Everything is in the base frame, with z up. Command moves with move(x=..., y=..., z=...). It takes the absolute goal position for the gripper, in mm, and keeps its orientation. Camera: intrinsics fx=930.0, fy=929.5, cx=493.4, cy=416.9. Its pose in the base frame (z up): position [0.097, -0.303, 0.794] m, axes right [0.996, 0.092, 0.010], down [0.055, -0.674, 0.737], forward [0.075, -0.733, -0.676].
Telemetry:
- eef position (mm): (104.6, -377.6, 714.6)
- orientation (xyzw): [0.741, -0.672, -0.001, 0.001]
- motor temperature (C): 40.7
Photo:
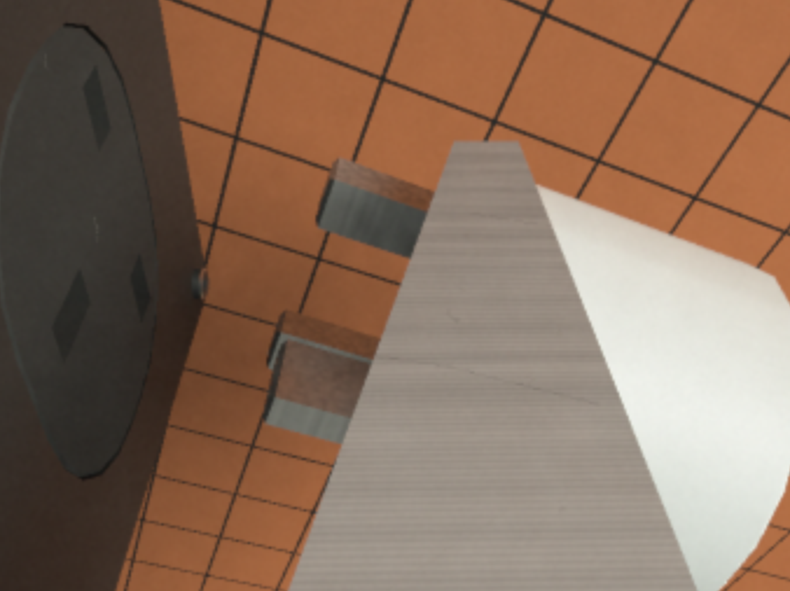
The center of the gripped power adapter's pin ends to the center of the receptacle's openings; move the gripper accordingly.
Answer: move(x=87.0, y=-371.1, z=714.2)
